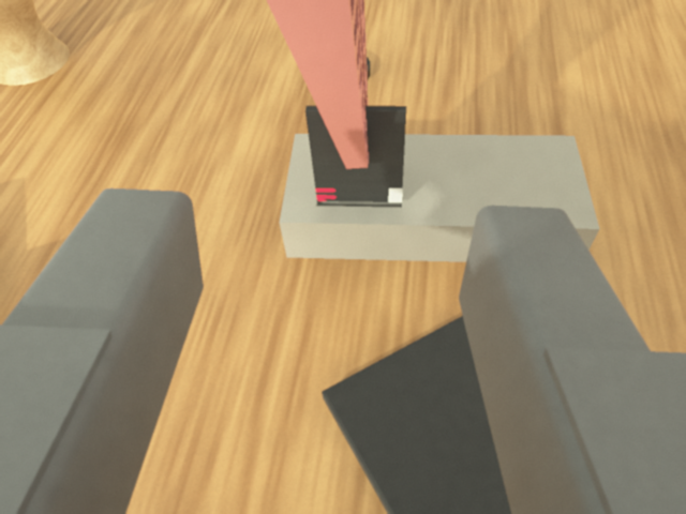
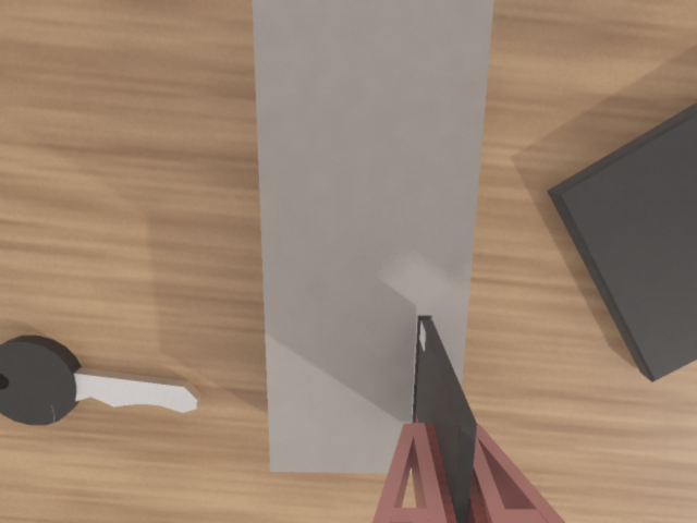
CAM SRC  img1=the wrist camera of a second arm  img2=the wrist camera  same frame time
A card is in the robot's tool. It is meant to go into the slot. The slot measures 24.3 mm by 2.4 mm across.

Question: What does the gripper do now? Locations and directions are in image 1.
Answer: It's lined up and straight, so push it straight in.
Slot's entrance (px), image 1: (359, 202)
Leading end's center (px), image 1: (359, 199)
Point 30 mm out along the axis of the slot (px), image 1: (356, 119)
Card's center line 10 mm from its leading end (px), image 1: (358, 174)
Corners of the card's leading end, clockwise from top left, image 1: (317, 196), (401, 197), (401, 203), (317, 201)
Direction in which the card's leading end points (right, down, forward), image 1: [0.05, 0.60, 0.80]
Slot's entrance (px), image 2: (421, 375)
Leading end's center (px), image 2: (423, 379)
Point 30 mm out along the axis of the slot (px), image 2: (452, 490)
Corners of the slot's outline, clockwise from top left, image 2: (417, 315), (431, 316), (424, 431), (411, 431)
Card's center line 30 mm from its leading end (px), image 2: (457, 499)
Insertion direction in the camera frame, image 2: [0.00, -0.26, 0.96]
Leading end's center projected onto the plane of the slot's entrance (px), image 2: (421, 375)
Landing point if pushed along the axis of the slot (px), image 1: (359, 203)
